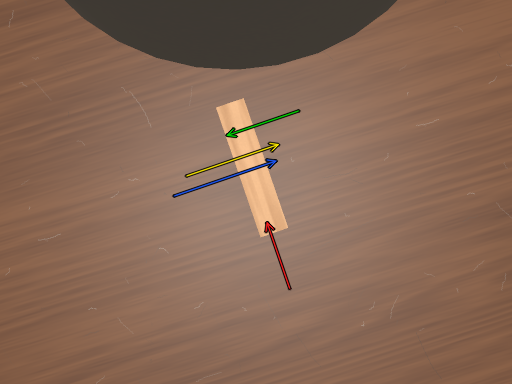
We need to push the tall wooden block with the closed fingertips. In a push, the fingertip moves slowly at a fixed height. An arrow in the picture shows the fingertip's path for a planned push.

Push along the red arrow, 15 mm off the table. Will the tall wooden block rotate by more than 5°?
No
